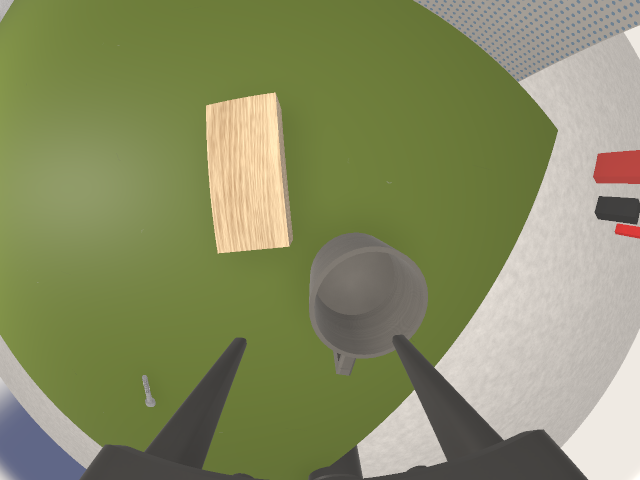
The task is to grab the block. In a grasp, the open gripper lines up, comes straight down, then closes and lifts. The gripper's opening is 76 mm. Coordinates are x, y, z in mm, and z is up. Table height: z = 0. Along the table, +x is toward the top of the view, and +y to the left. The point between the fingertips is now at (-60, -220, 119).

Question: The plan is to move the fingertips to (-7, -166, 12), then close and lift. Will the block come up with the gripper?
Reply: Yes

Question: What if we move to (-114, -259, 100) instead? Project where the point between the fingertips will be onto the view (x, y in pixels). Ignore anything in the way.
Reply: (377, 391)

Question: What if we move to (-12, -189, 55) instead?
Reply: (273, 234)
